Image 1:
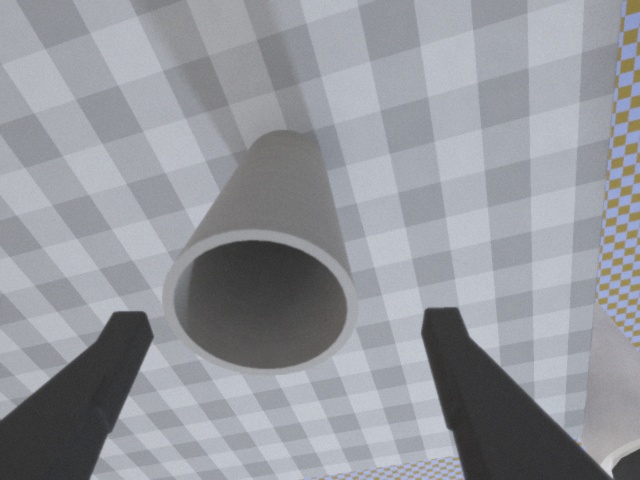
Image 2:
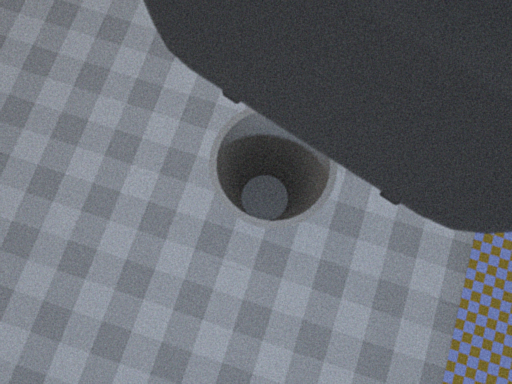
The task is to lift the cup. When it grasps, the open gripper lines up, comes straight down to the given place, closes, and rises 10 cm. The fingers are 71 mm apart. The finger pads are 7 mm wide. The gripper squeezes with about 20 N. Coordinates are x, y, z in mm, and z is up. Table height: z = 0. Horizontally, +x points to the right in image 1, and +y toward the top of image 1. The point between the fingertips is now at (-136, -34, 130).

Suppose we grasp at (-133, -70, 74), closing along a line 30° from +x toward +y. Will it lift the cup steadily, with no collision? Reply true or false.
false
